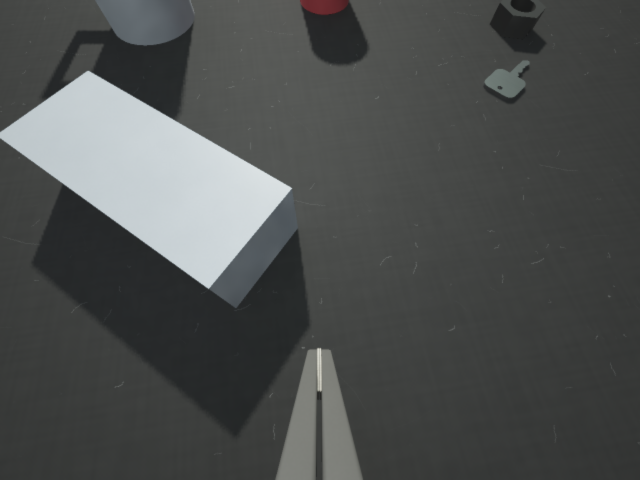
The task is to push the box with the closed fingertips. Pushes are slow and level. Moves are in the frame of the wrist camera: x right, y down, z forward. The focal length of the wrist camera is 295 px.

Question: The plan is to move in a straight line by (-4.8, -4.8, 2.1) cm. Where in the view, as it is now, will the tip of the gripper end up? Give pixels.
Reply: (220, 236)

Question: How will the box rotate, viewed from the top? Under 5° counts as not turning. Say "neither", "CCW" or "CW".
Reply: neither

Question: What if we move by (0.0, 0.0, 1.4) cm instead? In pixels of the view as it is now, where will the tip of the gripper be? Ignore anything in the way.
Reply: (319, 341)

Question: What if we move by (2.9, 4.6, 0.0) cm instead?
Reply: (389, 465)

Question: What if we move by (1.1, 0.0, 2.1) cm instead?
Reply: (342, 336)

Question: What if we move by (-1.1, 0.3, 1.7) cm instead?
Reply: (295, 345)

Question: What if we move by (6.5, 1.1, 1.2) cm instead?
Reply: (464, 368)
